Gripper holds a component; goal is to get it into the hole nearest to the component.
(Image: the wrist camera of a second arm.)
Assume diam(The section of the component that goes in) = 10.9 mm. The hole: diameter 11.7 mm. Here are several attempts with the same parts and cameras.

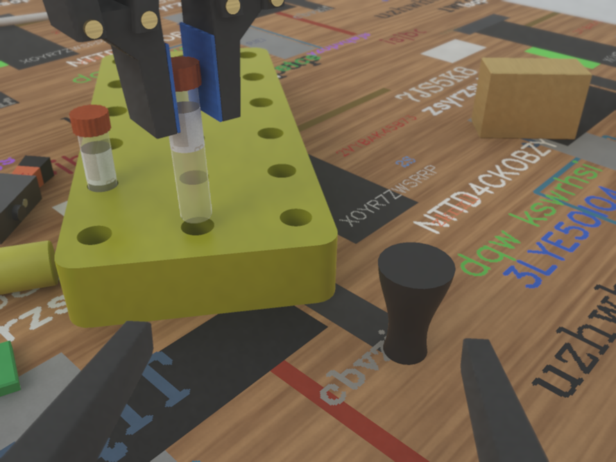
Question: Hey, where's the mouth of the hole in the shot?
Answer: (197, 226)

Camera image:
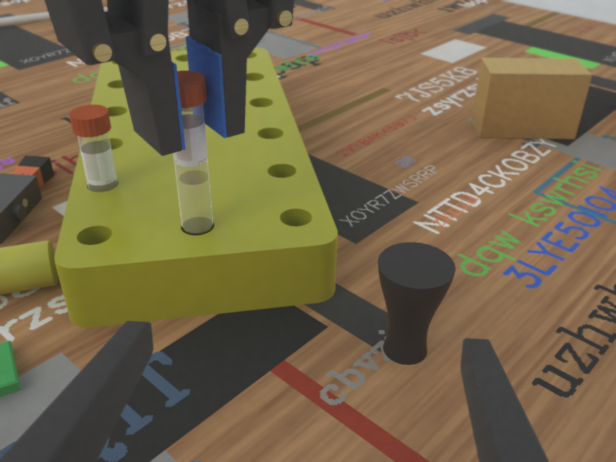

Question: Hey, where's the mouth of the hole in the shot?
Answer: (197, 226)

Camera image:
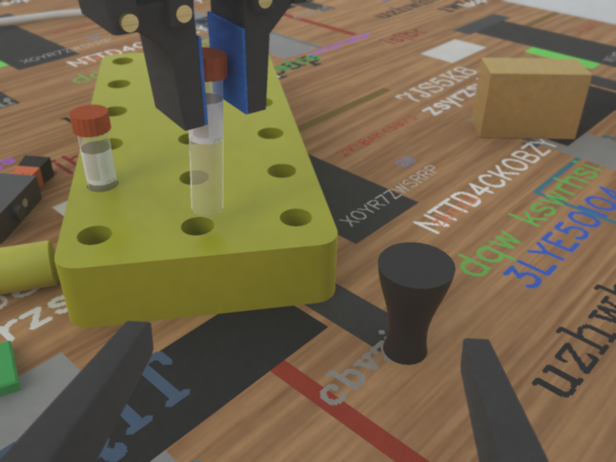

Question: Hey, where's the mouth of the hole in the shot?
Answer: (197, 226)

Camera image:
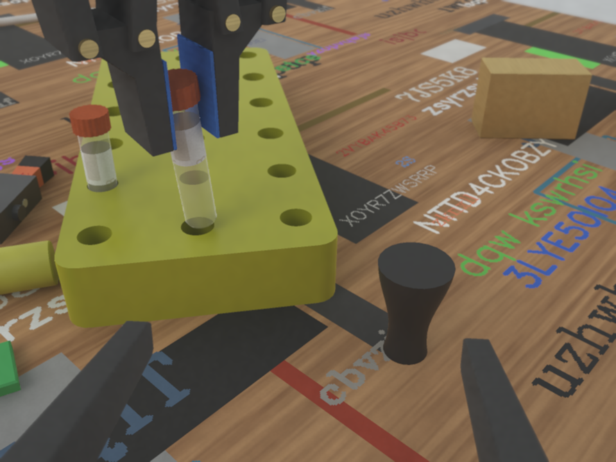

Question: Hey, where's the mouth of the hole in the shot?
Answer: (197, 226)

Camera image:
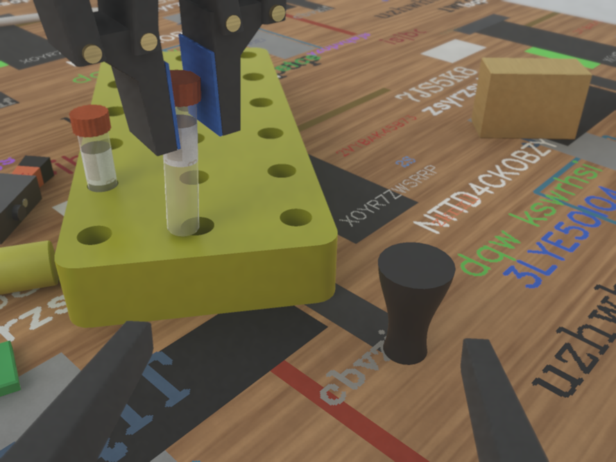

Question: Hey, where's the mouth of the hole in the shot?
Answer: (197, 226)

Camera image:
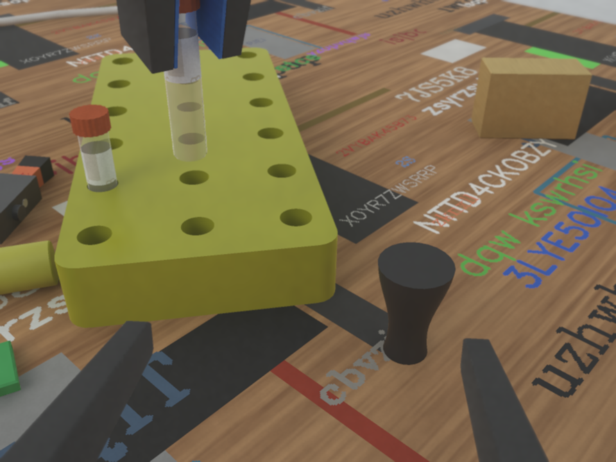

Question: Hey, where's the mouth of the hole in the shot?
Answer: (197, 226)

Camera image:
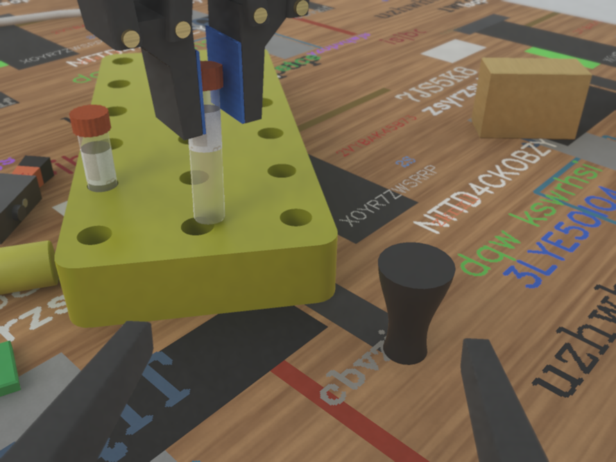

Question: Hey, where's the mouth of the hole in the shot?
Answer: (197, 226)

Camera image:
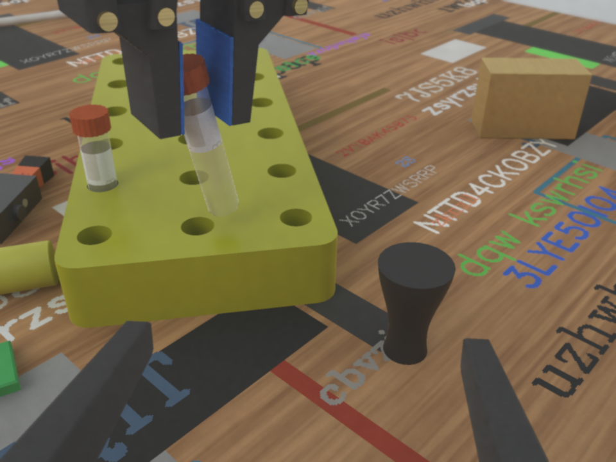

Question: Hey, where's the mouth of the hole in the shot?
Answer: (197, 226)
